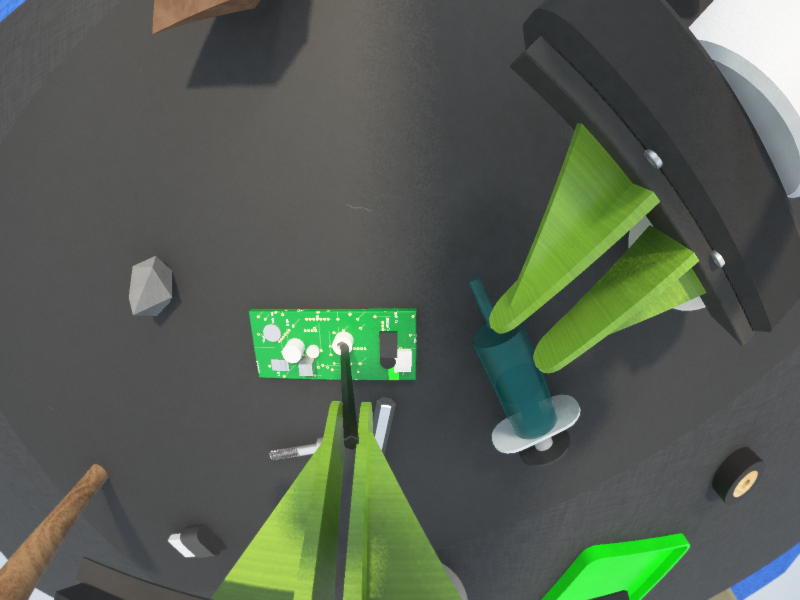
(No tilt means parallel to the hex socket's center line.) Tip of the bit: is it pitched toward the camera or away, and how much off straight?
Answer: Away, 10.5°
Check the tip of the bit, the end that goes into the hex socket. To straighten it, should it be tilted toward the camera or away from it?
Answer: Toward the camera
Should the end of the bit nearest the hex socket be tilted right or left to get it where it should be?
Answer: right
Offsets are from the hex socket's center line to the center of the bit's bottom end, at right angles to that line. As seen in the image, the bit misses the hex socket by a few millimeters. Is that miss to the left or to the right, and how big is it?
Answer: To the right, 1.0 mm
